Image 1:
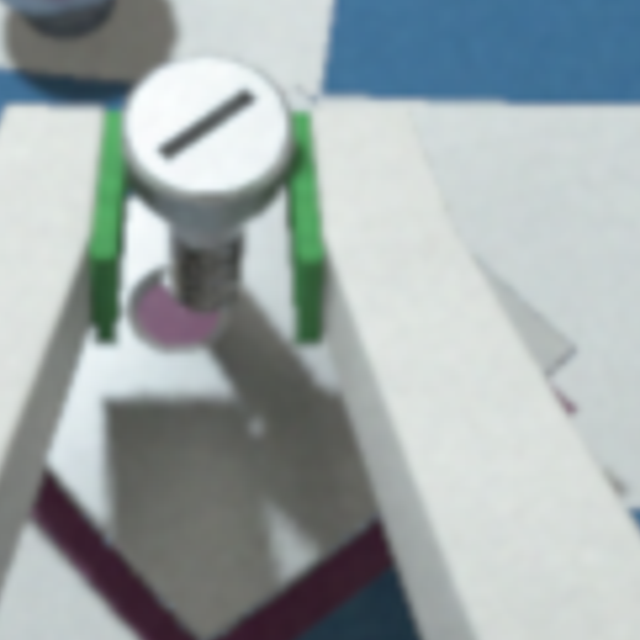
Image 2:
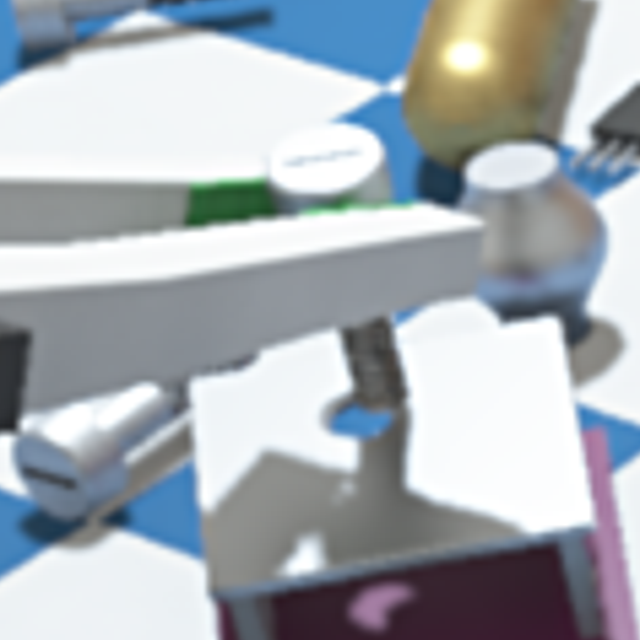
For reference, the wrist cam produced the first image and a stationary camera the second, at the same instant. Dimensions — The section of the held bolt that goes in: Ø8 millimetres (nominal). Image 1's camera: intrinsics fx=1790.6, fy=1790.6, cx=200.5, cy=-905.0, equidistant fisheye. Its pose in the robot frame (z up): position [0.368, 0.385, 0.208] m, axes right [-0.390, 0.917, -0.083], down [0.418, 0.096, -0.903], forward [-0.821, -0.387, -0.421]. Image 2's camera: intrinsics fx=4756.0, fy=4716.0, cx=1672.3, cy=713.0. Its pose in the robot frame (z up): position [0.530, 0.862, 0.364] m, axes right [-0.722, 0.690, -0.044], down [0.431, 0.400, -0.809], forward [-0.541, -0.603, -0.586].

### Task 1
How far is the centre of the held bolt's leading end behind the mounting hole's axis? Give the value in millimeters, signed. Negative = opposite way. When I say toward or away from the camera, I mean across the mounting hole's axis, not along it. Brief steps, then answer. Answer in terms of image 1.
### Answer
Image 1: tip at (205, 282), mounting hole at (178, 309)
Image 2: tip at (383, 397), mounting hole at (358, 413)
Let g be the gap along the axis, d the offset away from image 1's camera, and s the offset to the right in image 1
s ≈ 2.9 mm
In image 1 it looks 2.9 mm out along the axis: 0.35 g + 0.94 d - 0.02 s = 2.9
In image 2 it looks 1.5 mm out along the axis: 0.79 g + 0.45 d - 0.41 s = 1.5
Solving: g = 2.0 mm, d = 2.4 mm
=> +2.4

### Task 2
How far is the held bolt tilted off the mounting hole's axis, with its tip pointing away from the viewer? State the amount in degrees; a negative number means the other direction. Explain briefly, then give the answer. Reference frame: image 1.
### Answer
Tip at (205, 282)
30 mm back along its center line: (206, 171)
If it were straight, that would be at (205, 171)
The difference has a component of 0.2 px toward the viewer
At about 9.35 px/mm, that's 0.2 / 9.35 = 0.0 mm
Its back end leans asin(0.0 / 30) = 0° that way
=> 0
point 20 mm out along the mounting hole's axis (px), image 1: (175, 241)
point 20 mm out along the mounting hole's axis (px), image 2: (328, 297)
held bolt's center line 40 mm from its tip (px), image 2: (324, 160)
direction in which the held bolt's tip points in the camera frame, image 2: [0.01, 0.73, 0.69]
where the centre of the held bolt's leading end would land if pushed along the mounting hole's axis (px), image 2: (386, 408)
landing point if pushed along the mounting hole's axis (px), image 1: (205, 289)
